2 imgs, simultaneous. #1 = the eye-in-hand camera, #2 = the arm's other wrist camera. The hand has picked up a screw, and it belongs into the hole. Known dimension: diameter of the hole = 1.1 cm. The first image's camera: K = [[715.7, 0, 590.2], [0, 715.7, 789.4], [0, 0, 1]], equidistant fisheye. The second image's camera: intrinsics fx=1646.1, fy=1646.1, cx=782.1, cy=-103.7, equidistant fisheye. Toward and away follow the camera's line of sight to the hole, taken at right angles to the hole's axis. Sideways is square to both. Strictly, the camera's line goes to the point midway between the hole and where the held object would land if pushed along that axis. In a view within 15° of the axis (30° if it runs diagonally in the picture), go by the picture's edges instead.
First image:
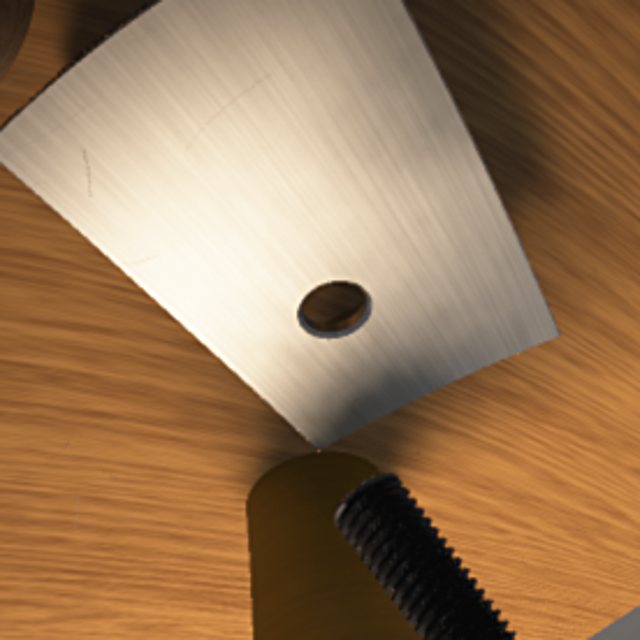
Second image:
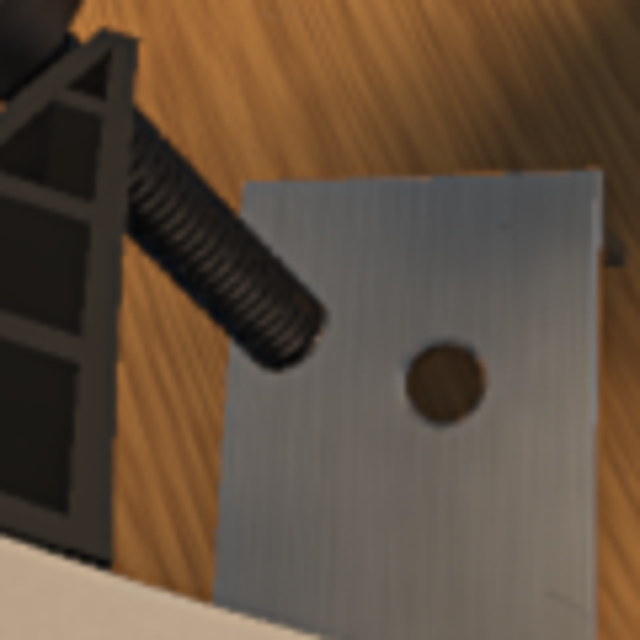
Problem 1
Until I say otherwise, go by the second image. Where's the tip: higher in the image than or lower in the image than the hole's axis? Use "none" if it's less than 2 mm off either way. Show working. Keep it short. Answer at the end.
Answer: Tip at (292, 336), hole at (441, 381)
Gap along the axis ≈ 45.8 mm
Pushed straight in, it lands at (431, 411)
Its miss has a component of 30.9 px toward the bottom of the picture
Scale that way ≈ 7.51 px/mm
Offset = 30.9 / 7.51 = 4.1 mm
So: lower
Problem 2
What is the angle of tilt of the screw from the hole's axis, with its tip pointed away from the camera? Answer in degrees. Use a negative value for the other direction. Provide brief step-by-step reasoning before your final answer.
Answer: If it were straight, the screw would be seen about 27° from end-on
It's seen about 52° from end-on
Its rear end leans 52 - 27 = 25° further from the camera, so its tip points nearer to the camera
So: -25
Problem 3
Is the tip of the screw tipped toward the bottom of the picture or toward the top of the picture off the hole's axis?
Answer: down
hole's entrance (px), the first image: (334, 310)
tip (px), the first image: (364, 497)
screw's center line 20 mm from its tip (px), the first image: (458, 621)
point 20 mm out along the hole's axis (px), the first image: (347, 385)
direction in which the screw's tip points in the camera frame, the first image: [-0.60, -0.79, -0.14]
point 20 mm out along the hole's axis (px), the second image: (389, 350)
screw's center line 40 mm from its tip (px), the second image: (53, 86)
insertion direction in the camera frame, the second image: [0.13, 0.45, 0.88]
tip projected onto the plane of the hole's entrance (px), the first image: (329, 291)
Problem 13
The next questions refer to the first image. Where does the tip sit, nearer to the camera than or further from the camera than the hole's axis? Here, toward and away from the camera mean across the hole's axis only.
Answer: nearer
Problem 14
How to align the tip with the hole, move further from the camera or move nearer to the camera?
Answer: further
